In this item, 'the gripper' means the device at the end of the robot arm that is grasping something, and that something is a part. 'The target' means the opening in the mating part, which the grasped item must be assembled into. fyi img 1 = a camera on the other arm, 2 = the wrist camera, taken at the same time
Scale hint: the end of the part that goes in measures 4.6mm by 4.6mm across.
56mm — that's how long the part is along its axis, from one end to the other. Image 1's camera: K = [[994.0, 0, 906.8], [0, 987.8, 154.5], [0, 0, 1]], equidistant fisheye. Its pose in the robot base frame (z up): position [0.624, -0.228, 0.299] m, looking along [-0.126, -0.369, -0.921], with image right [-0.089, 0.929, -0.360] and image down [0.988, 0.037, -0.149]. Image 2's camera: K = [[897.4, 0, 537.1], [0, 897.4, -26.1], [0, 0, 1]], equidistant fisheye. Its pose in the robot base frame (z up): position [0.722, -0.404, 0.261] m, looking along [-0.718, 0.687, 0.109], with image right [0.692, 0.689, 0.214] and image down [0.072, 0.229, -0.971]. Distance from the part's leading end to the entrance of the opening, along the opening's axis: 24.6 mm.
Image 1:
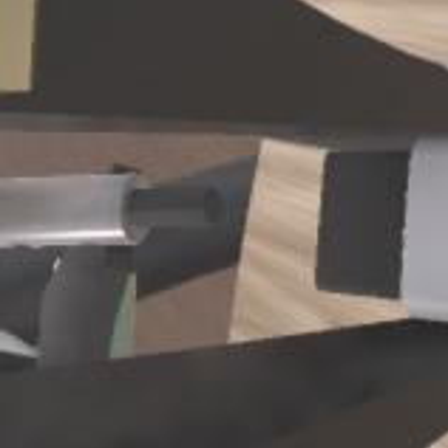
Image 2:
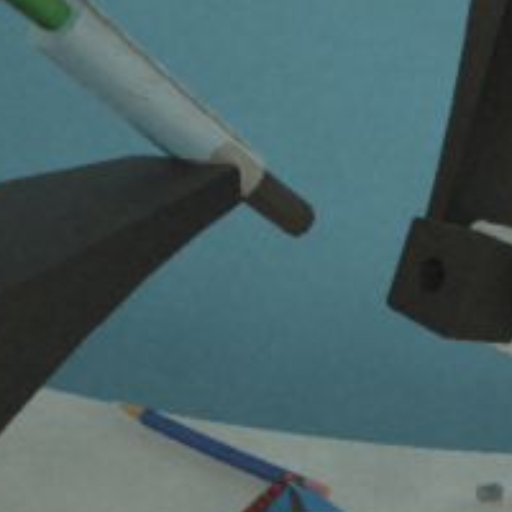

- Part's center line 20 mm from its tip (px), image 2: (198, 141)
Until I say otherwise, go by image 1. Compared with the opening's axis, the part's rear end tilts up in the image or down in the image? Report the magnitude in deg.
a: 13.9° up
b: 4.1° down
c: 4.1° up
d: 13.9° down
b
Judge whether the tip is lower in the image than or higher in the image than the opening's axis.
Higher
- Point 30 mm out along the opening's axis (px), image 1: (210, 216)
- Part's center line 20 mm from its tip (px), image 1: (96, 209)
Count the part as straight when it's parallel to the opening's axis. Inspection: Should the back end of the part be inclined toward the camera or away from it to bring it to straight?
The back end should be inclined 19.4° away from the camera.
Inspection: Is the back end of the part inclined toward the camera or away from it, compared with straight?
The back end is inclined 19.4° toward the camera.
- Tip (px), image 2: (300, 221)
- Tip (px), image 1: (212, 205)
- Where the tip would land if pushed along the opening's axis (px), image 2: (433, 249)
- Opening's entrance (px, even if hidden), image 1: (366, 226)
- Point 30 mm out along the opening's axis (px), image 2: (262, 243)
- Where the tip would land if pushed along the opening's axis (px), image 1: (343, 212)
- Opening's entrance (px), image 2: (430, 275)
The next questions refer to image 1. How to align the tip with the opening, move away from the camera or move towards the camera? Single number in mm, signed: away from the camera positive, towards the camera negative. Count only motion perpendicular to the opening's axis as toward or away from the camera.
+3.7
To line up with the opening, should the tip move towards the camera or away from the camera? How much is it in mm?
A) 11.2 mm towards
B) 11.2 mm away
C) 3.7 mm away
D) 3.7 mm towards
C
